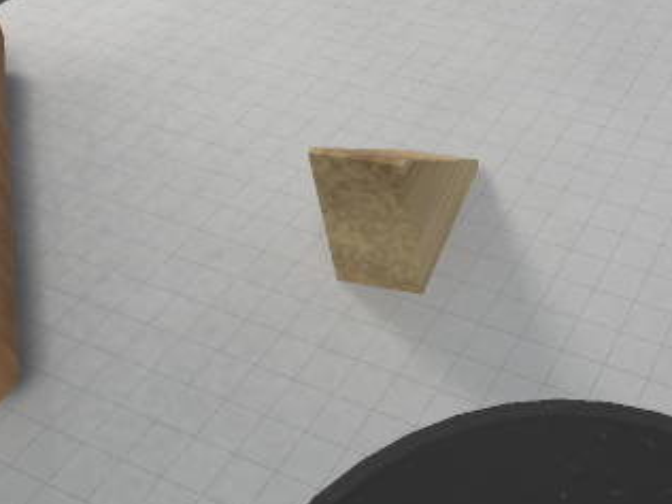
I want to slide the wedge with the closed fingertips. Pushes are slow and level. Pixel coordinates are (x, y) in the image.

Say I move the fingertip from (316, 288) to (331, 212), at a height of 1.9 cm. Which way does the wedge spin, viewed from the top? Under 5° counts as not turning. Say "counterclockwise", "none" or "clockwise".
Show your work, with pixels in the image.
In the image, it goes mostly up.
The center of mass is at (397, 198). Projected to the push's height, it's at (396, 190).
The push's line passes left of the center of mass.
Pushing up, left of the center of mass, turns it clockwise.
Answer: clockwise
